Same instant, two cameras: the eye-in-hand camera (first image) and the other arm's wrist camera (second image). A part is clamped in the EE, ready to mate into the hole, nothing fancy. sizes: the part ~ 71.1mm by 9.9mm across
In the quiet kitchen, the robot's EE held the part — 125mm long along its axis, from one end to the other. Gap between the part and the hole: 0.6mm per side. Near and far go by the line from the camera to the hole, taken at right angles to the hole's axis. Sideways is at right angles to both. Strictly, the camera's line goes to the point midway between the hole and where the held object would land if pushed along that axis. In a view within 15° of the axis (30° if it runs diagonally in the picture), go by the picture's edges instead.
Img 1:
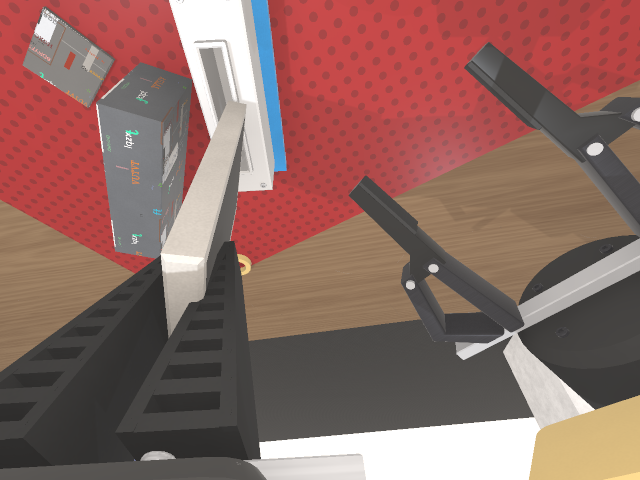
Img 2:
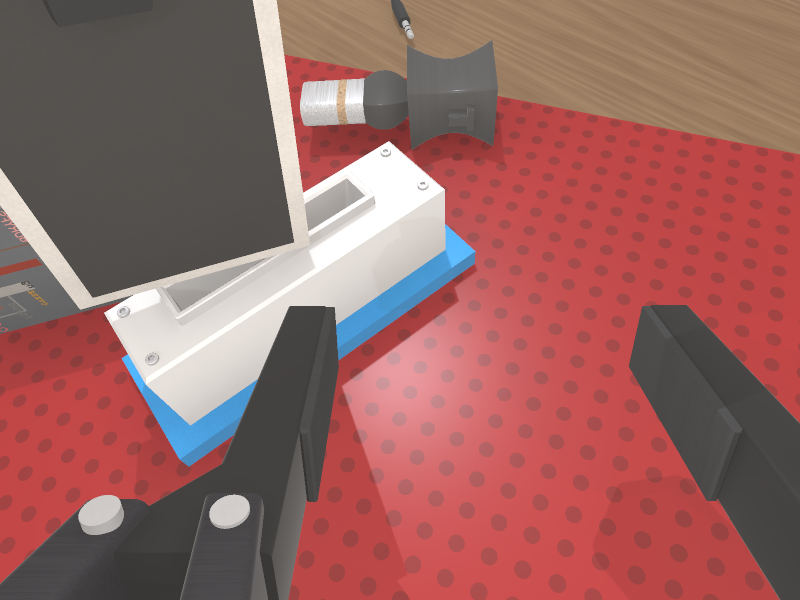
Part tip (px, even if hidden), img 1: (233, 160)
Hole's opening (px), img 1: (227, 119)
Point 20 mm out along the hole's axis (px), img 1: (221, 136)
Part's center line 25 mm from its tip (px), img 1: (227, 180)
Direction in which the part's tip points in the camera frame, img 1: [-0.08, -0.63, 0.77]
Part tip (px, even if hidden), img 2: (198, 266)
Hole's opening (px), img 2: (268, 238)
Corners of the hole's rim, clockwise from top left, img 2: (164, 286), (346, 176), (364, 193), (179, 309)
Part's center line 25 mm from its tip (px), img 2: (176, 213)
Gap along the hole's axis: 4.8 mm
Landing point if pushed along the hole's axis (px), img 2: (203, 275)
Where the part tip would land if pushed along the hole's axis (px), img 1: (234, 156)
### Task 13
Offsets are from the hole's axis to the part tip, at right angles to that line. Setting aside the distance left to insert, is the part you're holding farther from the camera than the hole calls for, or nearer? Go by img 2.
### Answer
Nearer
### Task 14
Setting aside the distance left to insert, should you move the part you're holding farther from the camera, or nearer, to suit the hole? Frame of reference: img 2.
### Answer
Farther
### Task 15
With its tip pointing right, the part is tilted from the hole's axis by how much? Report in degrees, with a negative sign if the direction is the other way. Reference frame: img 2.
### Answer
-7
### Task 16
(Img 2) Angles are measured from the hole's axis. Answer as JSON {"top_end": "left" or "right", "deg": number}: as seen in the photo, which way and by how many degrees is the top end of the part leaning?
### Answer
{"top_end": "right", "deg": 7}
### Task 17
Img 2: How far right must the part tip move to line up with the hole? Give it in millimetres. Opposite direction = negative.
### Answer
24.0
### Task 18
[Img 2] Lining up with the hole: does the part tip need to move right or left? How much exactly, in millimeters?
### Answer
24.0 mm right
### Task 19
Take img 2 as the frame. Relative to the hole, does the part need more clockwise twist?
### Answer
No.
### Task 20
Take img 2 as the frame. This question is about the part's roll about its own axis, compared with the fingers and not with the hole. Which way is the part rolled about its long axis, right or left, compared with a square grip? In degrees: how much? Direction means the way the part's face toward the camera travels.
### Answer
16 degrees left
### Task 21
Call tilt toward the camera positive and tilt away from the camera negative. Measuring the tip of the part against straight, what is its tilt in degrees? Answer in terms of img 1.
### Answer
-7°
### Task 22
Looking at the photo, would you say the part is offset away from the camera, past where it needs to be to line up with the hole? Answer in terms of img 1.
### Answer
Yes
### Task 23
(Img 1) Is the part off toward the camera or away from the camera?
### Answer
away from the camera
